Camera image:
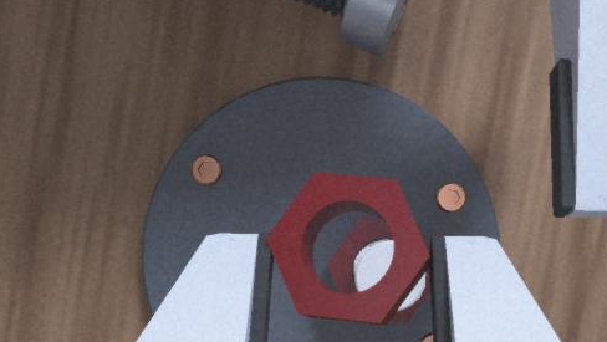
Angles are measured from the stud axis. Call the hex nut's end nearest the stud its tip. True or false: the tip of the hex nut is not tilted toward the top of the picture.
True

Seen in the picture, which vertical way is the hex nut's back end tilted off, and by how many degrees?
Up, 7°

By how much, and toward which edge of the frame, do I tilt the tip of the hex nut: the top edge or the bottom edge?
7° toward the top edge

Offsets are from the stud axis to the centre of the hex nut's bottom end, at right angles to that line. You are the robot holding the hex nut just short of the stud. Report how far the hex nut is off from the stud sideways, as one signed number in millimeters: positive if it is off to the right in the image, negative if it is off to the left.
-5.7 mm

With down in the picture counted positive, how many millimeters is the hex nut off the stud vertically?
-3.9 mm

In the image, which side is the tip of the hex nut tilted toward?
Right

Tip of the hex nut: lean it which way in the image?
Left
